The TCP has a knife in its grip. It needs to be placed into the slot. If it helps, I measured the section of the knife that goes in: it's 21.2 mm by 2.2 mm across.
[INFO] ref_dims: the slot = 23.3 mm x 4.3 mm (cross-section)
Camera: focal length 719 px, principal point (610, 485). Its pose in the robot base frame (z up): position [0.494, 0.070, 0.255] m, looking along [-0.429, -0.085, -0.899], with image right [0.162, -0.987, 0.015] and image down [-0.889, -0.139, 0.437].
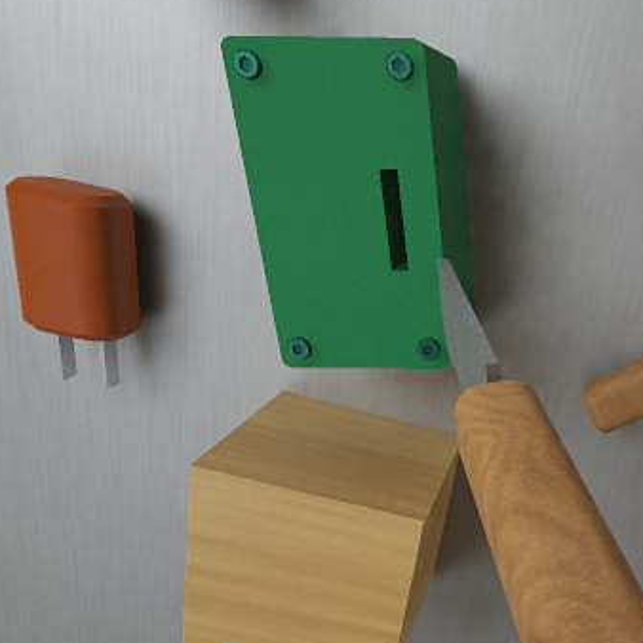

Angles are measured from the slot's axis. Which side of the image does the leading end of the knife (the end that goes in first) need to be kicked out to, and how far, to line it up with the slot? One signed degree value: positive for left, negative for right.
-18°

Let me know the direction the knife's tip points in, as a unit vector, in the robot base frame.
[0.12, 0.34, -0.93]

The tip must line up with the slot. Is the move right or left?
Left

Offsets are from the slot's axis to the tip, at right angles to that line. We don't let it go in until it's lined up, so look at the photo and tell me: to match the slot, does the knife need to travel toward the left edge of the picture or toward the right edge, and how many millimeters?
Toward the left edge, 12.3 mm

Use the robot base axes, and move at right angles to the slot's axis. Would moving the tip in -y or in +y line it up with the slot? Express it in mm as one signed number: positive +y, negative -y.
14.6

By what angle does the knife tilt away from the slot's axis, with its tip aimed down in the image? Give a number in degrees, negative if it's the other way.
-10

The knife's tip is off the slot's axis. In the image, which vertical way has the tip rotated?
Up

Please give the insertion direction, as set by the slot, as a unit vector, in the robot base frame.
[0.00, 0.00, -1.00]

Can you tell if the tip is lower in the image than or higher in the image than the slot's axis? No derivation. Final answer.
Lower

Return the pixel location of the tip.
(442, 293)

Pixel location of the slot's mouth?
(394, 221)

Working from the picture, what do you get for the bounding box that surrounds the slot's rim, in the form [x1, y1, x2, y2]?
[379, 169, 408, 270]

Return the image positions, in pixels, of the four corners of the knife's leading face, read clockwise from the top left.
(436, 259), (441, 258), (448, 325), (443, 326)

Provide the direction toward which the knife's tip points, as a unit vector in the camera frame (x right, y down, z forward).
[-0.33, -0.56, 0.76]

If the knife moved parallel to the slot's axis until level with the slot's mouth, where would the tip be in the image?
(451, 284)
